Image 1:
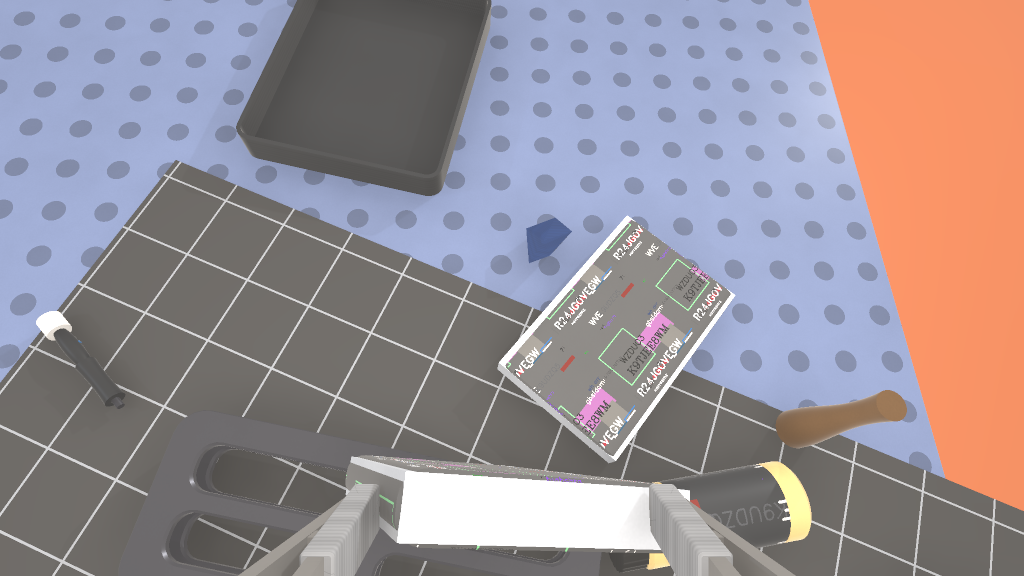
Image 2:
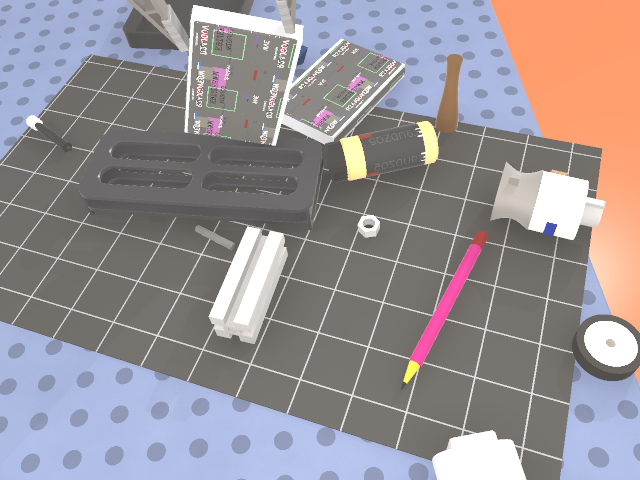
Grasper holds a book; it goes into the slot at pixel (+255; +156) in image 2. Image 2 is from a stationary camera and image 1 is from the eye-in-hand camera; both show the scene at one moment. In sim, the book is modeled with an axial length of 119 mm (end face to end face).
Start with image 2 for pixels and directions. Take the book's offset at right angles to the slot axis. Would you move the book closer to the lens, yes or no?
Yes
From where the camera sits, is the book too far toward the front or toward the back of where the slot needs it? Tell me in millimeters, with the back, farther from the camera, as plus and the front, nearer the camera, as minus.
+21 mm
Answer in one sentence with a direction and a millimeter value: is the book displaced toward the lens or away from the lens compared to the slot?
It is displaced 21 mm away from the lens.
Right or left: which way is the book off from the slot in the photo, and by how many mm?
Left, 16 mm
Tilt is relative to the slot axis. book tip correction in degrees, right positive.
15
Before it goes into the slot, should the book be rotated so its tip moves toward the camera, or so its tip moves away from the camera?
It should be rotated so its tip moves toward the camera.
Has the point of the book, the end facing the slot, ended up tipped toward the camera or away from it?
Away from it
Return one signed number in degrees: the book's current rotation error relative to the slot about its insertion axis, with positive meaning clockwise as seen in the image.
-8
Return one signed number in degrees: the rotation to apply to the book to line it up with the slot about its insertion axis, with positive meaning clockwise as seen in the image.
8
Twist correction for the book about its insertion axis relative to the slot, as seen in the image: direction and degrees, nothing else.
clockwise 8°
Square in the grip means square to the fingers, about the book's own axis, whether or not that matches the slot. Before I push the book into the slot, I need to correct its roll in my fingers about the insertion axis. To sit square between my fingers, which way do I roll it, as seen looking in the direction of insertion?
Counterclockwise
